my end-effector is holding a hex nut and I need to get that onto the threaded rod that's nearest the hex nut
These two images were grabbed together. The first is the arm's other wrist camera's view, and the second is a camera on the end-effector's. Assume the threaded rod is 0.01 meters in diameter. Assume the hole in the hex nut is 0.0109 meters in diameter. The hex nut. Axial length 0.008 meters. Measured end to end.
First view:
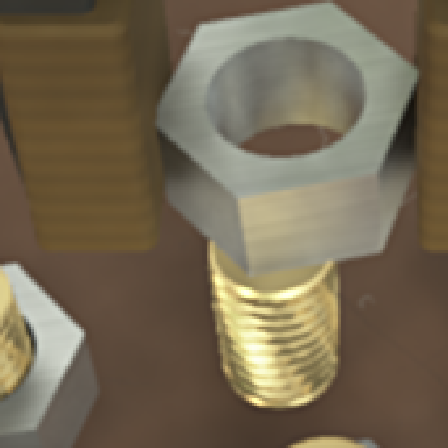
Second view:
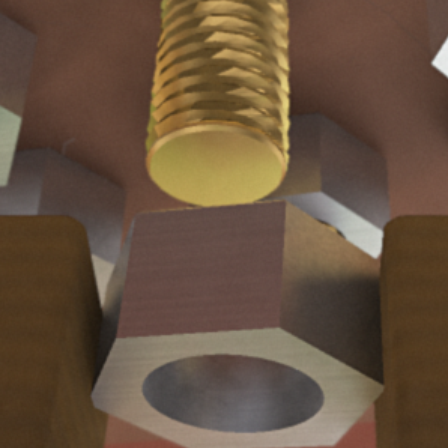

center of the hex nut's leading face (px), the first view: [295, 180]
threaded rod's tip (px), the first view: [271, 246]
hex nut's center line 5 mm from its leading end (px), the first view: [289, 132]
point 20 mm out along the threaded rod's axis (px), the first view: [256, 52]
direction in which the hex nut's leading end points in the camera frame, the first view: [0.04, 0.51, 0.86]
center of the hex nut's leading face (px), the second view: [243, 271]
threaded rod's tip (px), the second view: [216, 170]
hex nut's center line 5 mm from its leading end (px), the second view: [237, 342]
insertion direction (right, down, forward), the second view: [0.00, -0.77, 0.64]
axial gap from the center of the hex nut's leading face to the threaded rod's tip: 7.8 mm
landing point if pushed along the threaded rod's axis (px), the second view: [246, 172]
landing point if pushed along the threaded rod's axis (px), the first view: [299, 248]
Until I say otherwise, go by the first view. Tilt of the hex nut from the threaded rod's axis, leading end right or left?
right
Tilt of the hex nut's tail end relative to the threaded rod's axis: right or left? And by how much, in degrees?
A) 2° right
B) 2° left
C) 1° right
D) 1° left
B
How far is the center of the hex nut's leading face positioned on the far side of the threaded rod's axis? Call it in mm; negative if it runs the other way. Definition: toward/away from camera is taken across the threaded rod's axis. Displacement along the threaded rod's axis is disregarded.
-0.4
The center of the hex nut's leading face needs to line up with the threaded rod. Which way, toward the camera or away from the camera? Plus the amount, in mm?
0.4 mm away
